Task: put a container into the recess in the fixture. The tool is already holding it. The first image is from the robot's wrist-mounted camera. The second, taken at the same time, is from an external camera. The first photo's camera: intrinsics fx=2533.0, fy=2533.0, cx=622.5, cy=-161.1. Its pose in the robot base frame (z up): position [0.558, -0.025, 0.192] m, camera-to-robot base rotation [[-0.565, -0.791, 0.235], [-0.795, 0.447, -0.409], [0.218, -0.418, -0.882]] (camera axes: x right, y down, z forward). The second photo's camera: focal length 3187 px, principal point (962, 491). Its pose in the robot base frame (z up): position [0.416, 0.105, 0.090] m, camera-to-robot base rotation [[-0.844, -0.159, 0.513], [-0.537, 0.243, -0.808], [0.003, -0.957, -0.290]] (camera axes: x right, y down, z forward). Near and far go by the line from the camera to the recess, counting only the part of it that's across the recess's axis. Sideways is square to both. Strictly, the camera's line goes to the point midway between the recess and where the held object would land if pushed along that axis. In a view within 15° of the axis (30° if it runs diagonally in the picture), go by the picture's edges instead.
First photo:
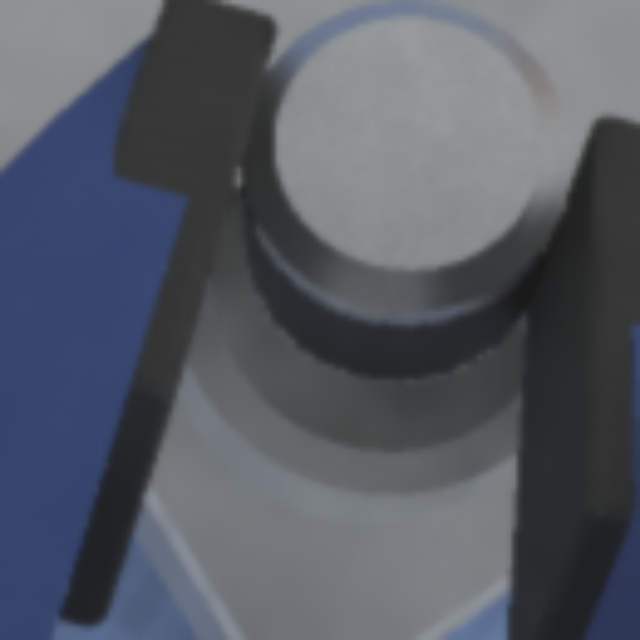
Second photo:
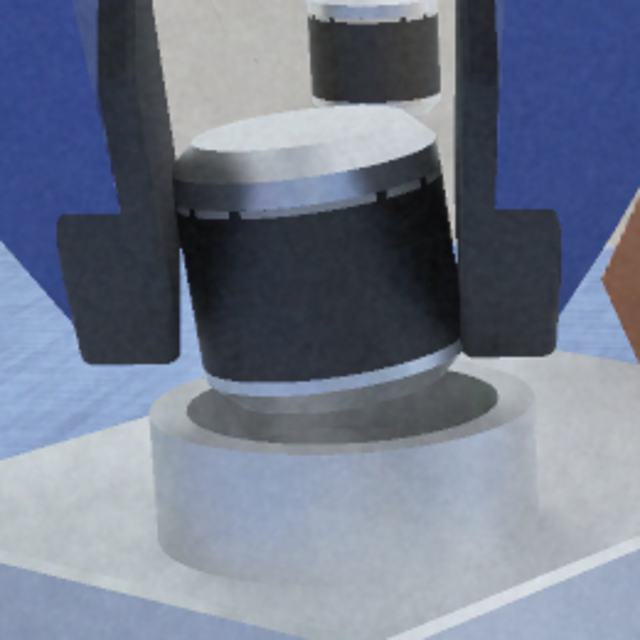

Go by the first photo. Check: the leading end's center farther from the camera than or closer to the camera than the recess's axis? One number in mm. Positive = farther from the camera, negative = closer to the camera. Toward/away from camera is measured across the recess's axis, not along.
1.8

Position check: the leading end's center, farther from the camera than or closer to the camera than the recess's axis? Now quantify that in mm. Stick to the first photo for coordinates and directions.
Farther, 1.8 mm

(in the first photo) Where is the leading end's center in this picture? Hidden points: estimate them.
(396, 244)

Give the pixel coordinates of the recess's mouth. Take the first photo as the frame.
(389, 275)

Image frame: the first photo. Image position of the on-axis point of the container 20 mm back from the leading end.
(409, 141)

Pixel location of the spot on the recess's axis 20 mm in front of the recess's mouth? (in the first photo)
(434, 187)

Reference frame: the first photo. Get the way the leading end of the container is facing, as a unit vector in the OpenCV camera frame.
[-0.12, 0.45, 0.88]

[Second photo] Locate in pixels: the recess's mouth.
(343, 402)

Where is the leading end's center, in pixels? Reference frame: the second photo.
(341, 383)

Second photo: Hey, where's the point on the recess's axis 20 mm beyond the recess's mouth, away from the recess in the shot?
(329, 146)

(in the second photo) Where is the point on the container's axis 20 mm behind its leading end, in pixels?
(299, 130)

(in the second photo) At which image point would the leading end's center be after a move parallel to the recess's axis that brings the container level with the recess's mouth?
(342, 395)

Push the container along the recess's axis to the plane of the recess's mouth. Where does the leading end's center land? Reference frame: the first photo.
(394, 248)
